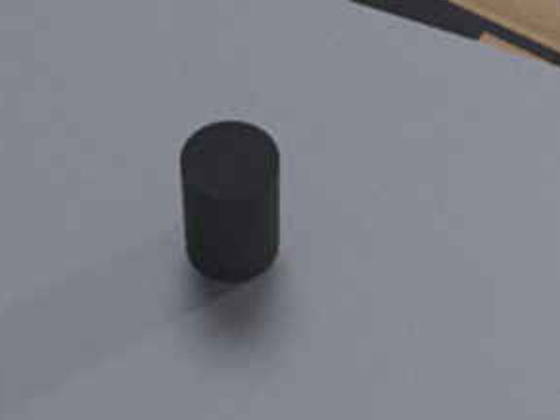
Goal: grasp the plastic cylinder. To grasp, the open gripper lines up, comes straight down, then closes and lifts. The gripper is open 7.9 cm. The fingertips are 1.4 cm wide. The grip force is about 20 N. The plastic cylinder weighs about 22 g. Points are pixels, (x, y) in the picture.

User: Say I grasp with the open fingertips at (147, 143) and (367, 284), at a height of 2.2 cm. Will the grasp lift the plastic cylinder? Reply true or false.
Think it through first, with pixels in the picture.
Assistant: Way in: clear.
The fingers overlap it by 1.8 cm from their tips.
Width at the pads: 2.7 cm
Once gripped, the pads press on it head-on.
Weight: about 22 g
Center of mass: (231, 202), 0.0 cm horizontally from the middle of where it's gripped
The pads can hold that.
Answer: true
